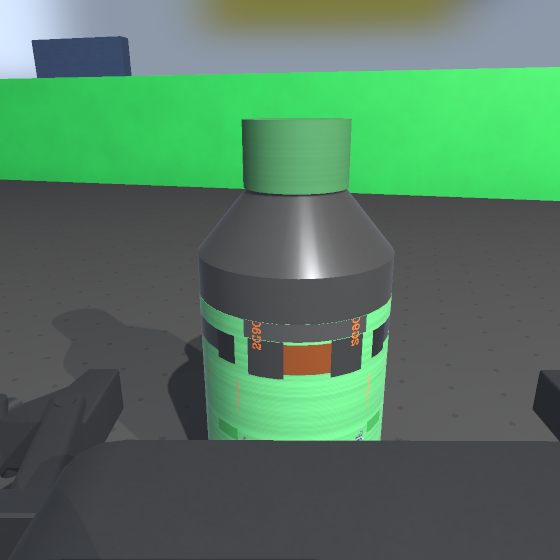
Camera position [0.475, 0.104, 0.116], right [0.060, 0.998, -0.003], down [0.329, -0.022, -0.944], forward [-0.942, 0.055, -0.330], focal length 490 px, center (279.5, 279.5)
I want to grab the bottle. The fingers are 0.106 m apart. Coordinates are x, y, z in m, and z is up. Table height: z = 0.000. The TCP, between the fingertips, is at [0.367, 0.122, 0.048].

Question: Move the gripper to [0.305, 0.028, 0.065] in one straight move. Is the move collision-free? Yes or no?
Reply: No
